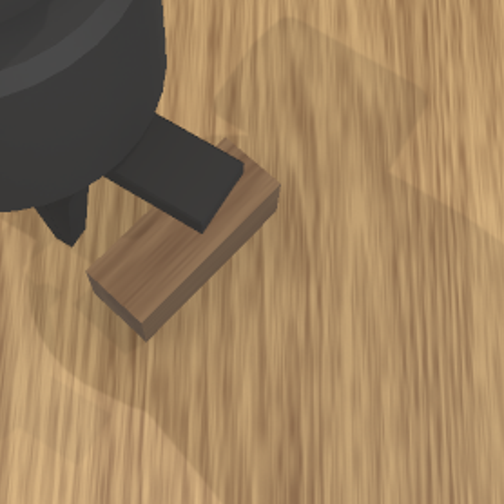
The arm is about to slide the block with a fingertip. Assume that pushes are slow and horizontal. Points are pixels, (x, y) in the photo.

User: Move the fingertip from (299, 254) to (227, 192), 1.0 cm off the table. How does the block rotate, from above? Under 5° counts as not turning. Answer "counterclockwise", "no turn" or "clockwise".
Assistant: counterclockwise
